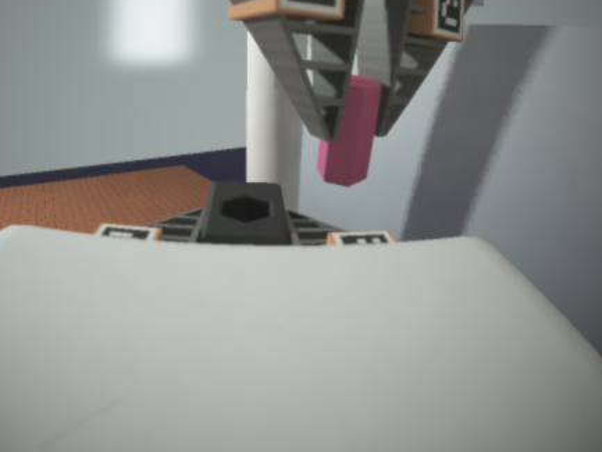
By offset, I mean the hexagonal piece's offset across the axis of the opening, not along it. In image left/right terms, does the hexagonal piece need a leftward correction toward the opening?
Yes
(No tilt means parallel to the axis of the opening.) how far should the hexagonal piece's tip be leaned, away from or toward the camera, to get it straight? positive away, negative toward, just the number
-3°
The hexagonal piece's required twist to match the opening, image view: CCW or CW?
CW
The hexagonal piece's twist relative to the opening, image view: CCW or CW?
CCW
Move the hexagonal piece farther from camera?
No
